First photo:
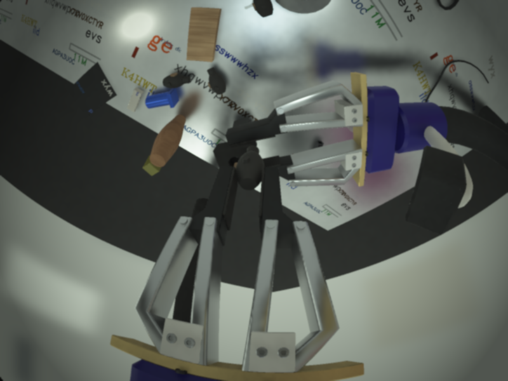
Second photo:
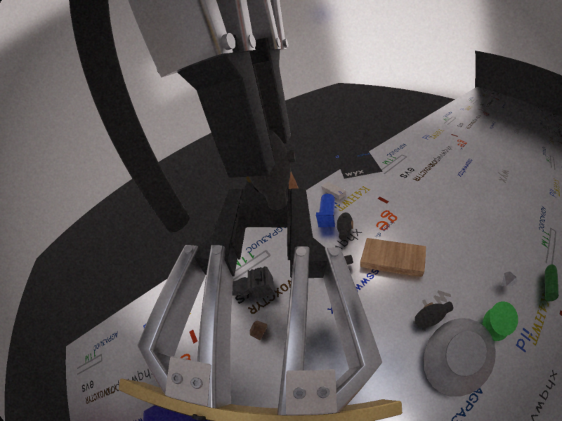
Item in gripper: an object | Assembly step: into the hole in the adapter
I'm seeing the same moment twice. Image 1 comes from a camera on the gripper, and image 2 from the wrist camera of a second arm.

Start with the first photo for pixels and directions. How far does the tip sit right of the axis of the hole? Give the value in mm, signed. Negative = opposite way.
10.7

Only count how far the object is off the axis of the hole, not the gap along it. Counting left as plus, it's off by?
-10.7 mm

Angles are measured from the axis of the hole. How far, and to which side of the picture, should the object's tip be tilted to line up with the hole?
4.5° to the right

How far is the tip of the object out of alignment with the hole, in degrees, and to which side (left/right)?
4.5 degrees, left

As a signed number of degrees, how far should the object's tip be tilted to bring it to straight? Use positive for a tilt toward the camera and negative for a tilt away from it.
-8.1°

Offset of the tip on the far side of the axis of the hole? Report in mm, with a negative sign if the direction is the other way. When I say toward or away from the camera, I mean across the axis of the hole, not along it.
-17.5

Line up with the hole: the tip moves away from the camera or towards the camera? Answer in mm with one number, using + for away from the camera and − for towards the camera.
17.5

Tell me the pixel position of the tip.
(253, 150)

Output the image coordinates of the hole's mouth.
(235, 163)

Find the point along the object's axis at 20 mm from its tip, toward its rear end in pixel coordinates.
(250, 166)

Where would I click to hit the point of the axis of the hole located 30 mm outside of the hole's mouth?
(227, 184)

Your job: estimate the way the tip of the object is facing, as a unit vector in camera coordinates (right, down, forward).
[0.04, -0.73, 0.68]

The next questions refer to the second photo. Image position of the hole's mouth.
(263, 186)

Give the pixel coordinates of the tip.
(277, 203)

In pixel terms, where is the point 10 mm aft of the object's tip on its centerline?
(273, 188)

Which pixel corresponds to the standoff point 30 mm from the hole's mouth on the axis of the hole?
(259, 138)

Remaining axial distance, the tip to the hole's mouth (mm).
0.9 mm

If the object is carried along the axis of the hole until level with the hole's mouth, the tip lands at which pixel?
(278, 205)

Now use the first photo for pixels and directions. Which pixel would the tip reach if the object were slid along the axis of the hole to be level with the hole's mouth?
(253, 149)
